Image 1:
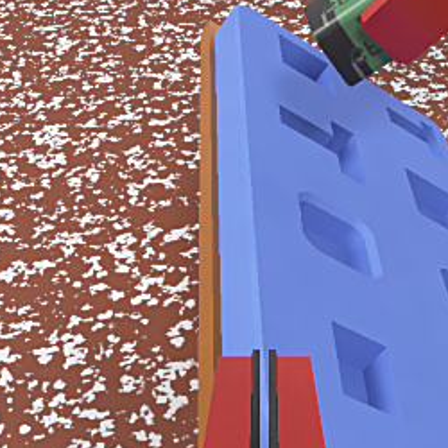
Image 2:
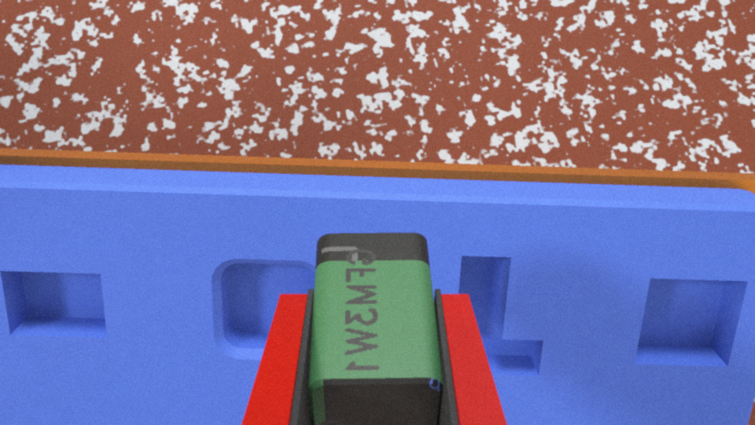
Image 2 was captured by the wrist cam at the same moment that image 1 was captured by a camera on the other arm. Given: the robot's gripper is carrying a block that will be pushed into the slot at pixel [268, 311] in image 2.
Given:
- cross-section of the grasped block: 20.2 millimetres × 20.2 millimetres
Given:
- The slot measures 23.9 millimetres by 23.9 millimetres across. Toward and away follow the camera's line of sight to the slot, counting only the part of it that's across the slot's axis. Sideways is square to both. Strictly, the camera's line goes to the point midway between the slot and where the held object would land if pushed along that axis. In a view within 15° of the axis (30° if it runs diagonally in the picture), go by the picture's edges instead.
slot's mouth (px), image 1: x=340, y=234
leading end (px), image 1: x=326, y=47
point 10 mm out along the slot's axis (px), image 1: x=361, y=209
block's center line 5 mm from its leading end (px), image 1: x=342, y=37
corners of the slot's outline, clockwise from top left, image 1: x=302, y=191, x=367, y=226, x=379, y=278, x=309, y=242
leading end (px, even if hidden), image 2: x=372, y=270
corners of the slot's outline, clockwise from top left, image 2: x=218, y=265, x=317, y=268, x=316, y=354, x=222, y=351
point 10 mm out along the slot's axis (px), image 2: x=263, y=330
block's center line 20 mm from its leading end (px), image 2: x=374, y=354
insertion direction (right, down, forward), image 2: [-0.01, -0.34, 0.94]
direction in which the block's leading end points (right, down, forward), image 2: [-0.02, -0.66, 0.75]
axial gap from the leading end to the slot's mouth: 35.6 mm
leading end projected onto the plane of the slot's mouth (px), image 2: x=371, y=207
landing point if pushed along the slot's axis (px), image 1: x=253, y=142
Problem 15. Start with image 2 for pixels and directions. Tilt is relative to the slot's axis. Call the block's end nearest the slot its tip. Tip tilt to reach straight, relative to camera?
21° away from the camera.
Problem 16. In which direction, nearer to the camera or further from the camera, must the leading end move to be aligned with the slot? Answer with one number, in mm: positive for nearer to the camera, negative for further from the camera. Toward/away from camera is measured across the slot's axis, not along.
-31.3
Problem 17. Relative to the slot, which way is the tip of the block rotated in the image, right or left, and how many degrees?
Left, 4 degrees
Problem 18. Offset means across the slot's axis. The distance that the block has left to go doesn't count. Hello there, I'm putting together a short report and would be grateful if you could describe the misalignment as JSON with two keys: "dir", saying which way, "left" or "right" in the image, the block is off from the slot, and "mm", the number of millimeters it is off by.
{"dir": "right", "mm": 20.4}
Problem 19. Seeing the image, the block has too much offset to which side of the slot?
The right
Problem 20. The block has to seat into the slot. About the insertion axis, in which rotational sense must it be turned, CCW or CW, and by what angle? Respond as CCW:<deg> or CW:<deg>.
CW:2
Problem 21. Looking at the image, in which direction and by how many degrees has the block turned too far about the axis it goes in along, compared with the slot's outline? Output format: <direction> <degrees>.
counterclockwise 2
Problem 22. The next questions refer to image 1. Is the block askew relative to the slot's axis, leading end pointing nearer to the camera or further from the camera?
nearer
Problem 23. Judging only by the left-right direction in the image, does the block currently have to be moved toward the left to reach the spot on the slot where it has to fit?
No
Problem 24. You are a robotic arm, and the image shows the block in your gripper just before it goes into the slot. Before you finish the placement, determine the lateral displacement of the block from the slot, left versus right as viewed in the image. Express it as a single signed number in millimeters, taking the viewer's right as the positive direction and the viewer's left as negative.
-35.8 mm
